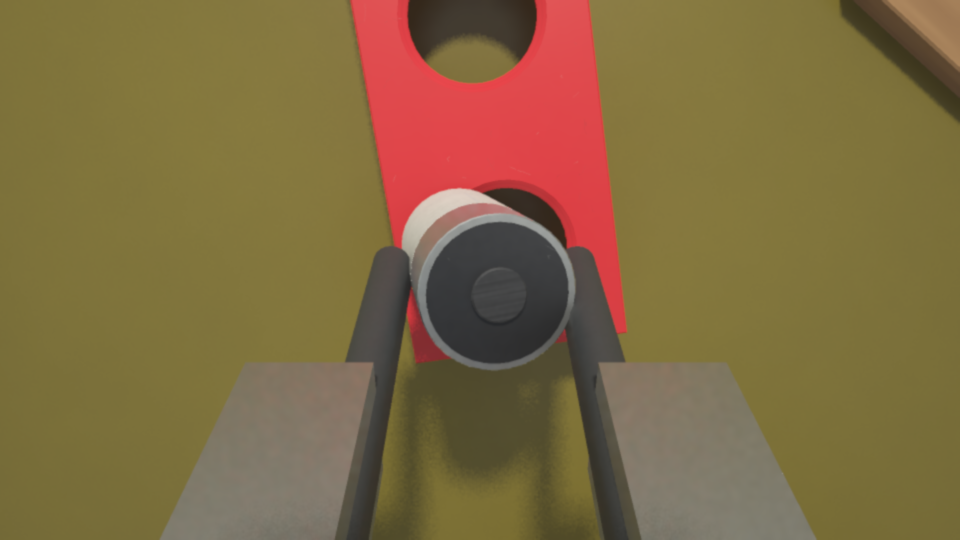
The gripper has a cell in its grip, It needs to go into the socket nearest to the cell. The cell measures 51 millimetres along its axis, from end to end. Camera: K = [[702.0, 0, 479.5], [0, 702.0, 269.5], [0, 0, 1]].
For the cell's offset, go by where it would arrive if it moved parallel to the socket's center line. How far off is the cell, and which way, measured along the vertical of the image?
1.6 mm toward the top
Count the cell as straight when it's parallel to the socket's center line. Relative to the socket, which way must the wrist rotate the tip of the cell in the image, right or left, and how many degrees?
Right, 9 degrees
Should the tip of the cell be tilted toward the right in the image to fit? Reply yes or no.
yes
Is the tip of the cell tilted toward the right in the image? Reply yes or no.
no
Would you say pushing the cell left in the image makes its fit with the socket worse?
Yes
